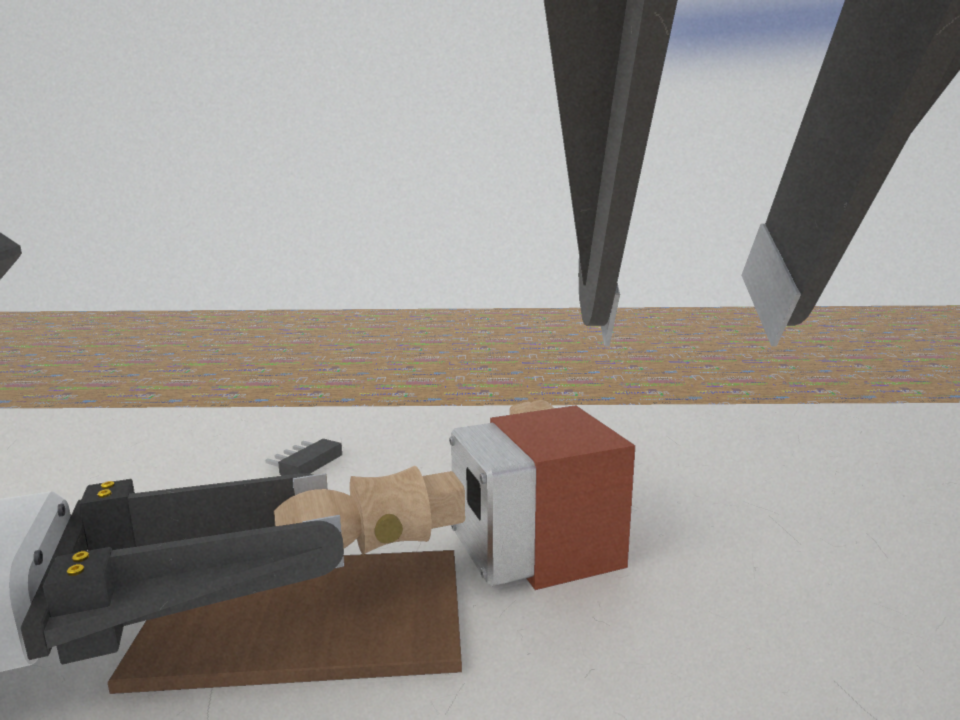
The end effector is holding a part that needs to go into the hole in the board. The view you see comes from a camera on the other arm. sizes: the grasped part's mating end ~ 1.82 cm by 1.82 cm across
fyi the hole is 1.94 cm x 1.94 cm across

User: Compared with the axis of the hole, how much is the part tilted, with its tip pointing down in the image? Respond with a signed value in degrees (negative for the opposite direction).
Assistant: 0.0
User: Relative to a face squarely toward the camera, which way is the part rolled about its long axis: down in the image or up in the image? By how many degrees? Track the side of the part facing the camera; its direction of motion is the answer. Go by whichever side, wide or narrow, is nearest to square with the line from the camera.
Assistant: 29.4 degrees down
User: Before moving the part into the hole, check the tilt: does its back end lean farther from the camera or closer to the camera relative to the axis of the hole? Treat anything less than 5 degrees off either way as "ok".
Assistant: ok
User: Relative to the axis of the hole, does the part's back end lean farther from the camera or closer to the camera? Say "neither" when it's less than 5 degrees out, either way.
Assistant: neither
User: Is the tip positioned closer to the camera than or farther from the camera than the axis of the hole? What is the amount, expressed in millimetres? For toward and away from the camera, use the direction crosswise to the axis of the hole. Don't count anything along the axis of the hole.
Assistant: 0 mm
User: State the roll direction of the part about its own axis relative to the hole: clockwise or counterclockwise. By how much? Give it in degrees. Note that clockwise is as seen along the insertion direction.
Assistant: 0.0 degrees
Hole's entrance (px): (473, 493)
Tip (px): (458, 496)
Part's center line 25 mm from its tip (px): (403, 506)
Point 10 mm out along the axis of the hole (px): (452, 497)
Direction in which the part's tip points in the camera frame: [0.94, -0.10, 0.33]
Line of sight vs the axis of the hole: 72.9 degrees
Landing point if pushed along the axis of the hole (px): (473, 493)
